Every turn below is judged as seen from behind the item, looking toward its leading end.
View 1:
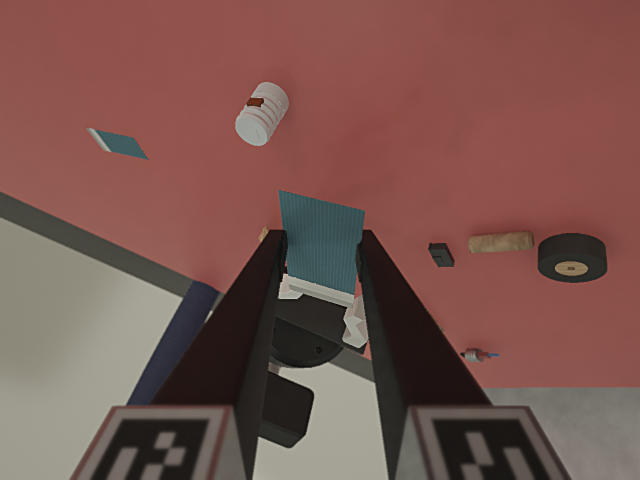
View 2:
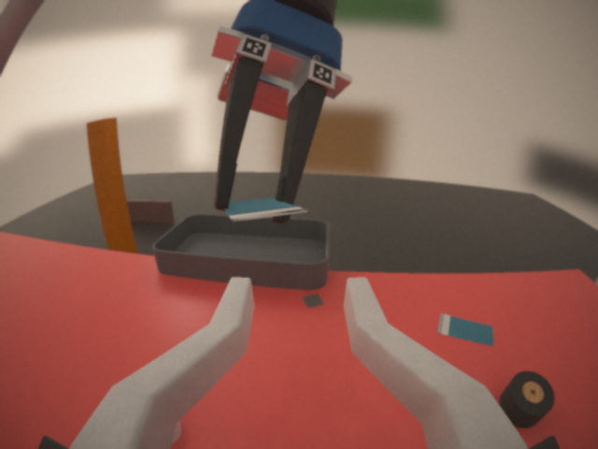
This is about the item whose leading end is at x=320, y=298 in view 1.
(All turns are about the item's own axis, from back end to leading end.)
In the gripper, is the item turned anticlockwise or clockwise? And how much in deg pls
clockwise, 19.9 degrees
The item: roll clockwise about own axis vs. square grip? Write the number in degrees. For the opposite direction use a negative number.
19.9
